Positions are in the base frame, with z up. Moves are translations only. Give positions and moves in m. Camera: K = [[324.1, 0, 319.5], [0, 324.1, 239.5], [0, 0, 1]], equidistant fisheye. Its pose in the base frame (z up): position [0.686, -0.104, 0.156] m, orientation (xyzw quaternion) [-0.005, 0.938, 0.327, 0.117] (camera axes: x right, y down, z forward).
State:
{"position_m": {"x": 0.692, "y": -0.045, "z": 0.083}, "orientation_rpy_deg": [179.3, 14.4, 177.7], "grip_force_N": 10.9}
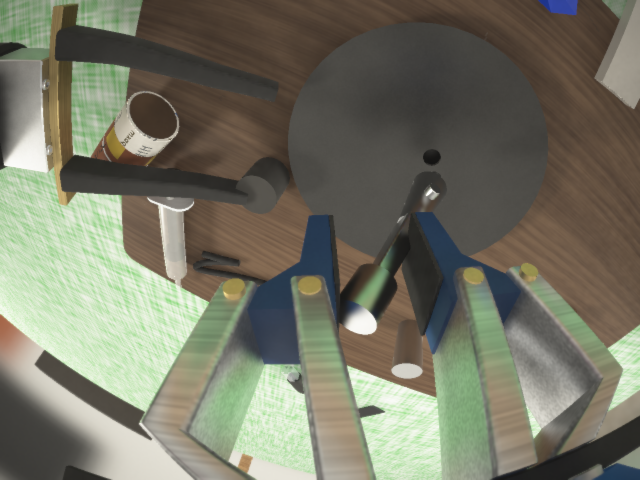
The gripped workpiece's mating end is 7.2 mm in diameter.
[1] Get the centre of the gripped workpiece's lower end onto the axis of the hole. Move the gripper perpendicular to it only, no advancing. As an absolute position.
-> {"x": 0.692, "y": -0.047, "z": 0.083}

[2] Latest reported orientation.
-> [179.3, 14.4, 177.7]
